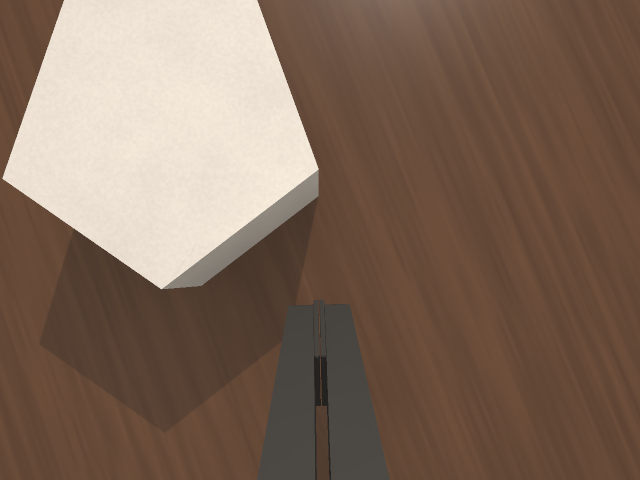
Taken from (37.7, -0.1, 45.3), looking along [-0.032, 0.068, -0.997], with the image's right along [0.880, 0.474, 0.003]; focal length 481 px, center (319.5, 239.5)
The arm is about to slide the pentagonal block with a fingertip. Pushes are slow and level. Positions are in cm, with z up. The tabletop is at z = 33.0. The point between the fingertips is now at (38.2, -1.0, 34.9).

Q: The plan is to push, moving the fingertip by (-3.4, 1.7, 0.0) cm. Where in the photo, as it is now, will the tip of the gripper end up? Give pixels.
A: (217, 182)

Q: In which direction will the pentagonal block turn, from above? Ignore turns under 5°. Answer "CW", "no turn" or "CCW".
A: no turn
